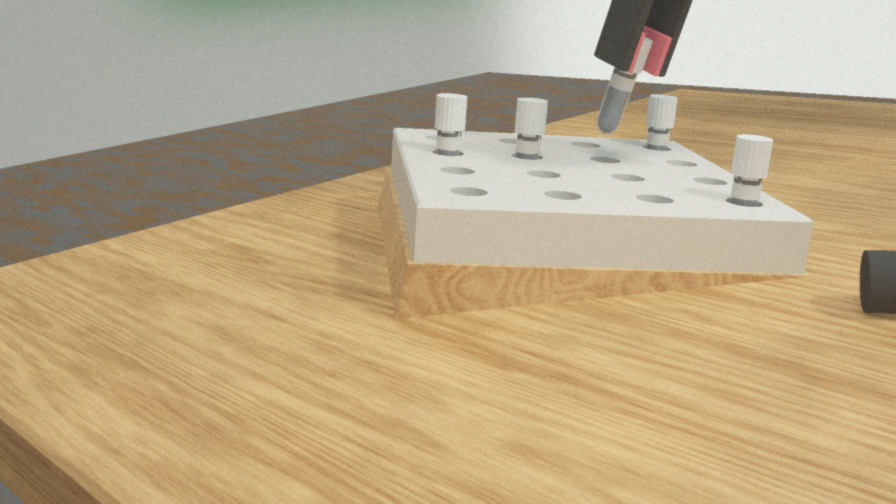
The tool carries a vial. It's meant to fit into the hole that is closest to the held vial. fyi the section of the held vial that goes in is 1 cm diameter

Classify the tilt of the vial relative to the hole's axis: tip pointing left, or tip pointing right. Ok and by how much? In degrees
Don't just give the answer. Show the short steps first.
Tip at [604, 133]
20 mm back along its center line: [619, 88]
If it were straight, that would be at [609, 86]
The difference has a component of 10.5 px right
At about 2.44 px/mm, that's 10.5 / 2.44 = 4.3 mm
Its rear end leans asin(4.3 / 20) = 12° that way, so its tip points left
Final answer: Left, 12°
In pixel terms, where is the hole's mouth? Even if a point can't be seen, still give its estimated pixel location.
[605, 159]
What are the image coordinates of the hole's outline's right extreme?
[621, 161]
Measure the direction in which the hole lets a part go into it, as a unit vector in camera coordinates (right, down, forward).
[-0.07, 0.95, 0.29]
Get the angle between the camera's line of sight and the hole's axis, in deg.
79°
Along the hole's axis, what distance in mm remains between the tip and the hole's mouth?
10.9 mm
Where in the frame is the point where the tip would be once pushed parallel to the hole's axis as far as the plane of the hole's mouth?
[601, 159]
